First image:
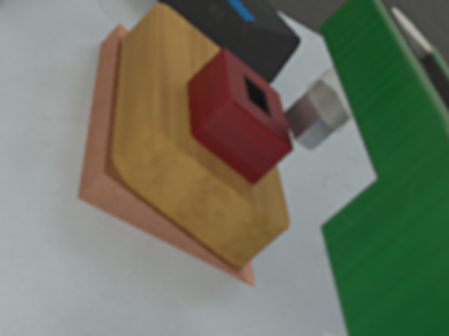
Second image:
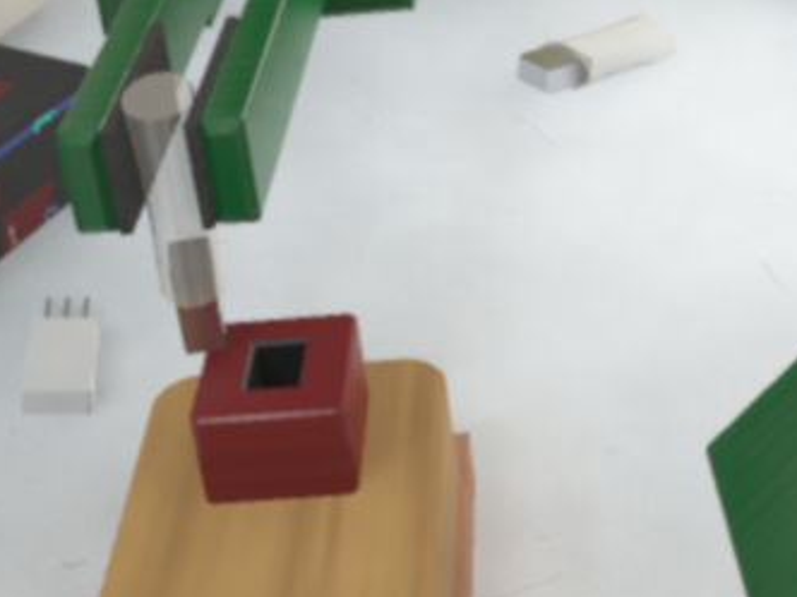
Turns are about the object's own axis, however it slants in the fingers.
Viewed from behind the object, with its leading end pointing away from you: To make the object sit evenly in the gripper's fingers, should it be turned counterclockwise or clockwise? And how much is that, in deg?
clockwise, 11.9°
